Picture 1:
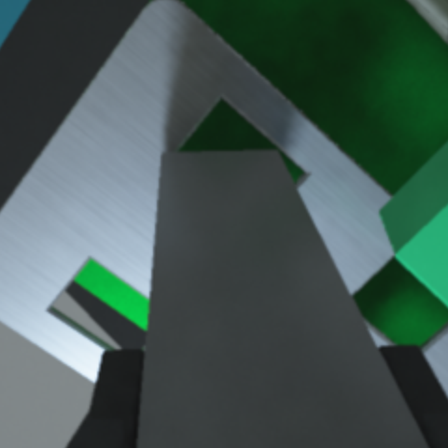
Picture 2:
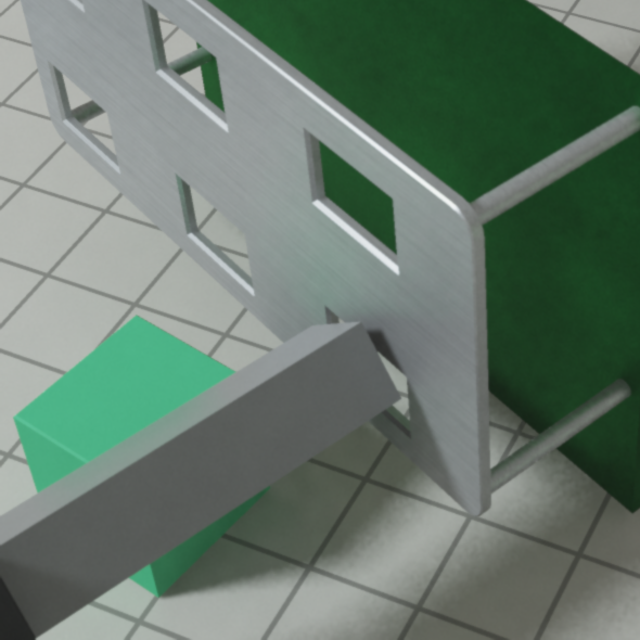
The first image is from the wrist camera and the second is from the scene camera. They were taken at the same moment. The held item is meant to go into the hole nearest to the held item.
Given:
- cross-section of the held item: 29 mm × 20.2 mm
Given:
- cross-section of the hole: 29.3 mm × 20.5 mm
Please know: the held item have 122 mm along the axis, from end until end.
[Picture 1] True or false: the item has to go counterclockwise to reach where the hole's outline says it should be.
False.
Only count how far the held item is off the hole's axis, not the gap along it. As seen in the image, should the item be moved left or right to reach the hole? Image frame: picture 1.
Right
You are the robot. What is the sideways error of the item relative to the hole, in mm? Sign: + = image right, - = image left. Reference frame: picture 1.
-5.8 mm
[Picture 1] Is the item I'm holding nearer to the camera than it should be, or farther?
It's farther than it should be.
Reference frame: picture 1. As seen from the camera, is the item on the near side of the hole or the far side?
far
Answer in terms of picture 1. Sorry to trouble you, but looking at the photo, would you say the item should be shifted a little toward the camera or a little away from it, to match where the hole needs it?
toward
